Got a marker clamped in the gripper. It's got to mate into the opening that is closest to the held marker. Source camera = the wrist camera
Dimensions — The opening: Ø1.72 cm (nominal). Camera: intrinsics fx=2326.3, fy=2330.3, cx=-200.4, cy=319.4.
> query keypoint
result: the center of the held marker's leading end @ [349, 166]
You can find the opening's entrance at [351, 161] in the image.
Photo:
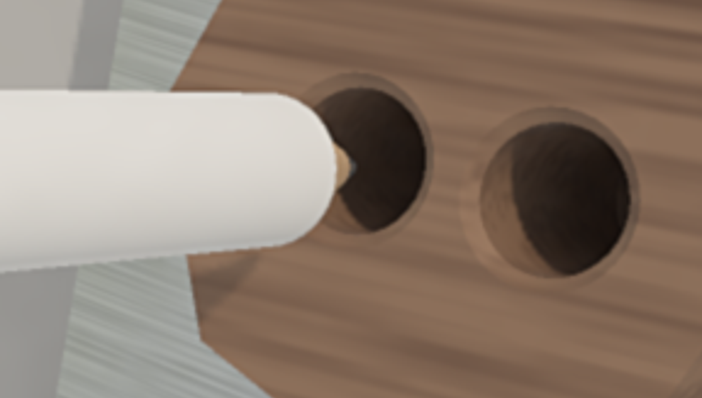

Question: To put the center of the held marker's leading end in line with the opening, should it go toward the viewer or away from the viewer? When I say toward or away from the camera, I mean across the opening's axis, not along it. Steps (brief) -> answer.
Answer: Leading end at [349, 166], opening at [351, 161]
Gap along the axis ≈ 13.7 mm
Pushed straight in, it lands at [405, 168]
Its miss has a component of 54.5 px toward the viewer
Scale that way ≈ 8.0 px/mm
Offset = 54.5 / 8.0 = 6.8 mm
Final answer: Away
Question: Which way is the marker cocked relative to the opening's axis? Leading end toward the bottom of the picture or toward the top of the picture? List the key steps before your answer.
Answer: Leading end at [349, 166]
50 mm back along its center line: [112, 176]
If it were straight, that would be at [97, 160]
The difference has a component of 16.0 px toward the bottom of the picture
At about 10.78 px/mm, that's 16.0 / 10.78 = 1.5 mm
Its back end leans asin(1.5 / 50) = 2° that way, so its leading end points toward the top of the picture
Final answer: Up
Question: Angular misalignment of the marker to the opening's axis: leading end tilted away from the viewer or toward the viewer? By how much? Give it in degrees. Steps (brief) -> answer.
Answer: Leading end at [349, 166]
50 mm back along its center line: [112, 176]
If it were straight, that would be at [97, 160]
The difference has a component of 14.4 px toward the viewer
At about 9.08 px/mm, that's 14.4 / 9.08 = 1.6 mm
Its back end leans asin(1.6 / 50) = 2° that way, so its leading end points away from the viewer
Final answer: 2° away
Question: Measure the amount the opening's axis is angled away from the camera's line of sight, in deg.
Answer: 27
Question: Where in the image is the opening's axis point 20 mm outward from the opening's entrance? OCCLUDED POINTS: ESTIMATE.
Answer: [265, 158]
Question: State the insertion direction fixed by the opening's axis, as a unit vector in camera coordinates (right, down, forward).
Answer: [0.65, -0.04, 0.76]
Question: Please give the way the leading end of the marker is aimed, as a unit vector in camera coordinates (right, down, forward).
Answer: [0.62, -0.07, 0.78]
